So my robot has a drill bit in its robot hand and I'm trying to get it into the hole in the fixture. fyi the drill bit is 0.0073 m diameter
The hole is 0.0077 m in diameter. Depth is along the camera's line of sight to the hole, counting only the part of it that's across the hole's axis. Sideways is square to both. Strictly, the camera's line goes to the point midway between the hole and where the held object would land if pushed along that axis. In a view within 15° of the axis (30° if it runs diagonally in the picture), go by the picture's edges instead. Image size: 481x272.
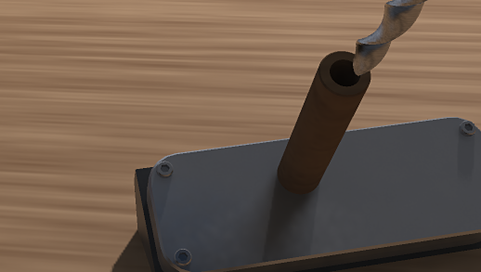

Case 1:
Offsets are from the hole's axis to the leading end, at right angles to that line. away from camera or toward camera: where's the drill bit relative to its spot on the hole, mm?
toward camera, 1.4 mm
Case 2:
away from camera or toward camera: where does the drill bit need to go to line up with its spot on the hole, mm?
away from camera, 1.4 mm
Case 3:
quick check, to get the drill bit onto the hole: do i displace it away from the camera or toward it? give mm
away from the camera, 1.4 mm
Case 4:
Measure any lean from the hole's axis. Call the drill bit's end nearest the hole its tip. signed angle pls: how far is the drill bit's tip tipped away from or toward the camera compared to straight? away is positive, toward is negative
+6°
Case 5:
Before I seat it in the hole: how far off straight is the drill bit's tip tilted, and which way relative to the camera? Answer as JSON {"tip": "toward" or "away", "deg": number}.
{"tip": "away", "deg": 6}
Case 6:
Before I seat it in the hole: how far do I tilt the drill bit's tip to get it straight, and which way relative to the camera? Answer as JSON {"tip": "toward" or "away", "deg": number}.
{"tip": "toward", "deg": 6}
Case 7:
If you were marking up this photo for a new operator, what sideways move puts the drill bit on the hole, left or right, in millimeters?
Left, 2.1 mm
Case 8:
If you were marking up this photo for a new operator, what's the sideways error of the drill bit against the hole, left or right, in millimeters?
Right, 2.1 mm
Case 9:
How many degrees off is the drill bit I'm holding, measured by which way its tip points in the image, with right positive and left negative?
-7°
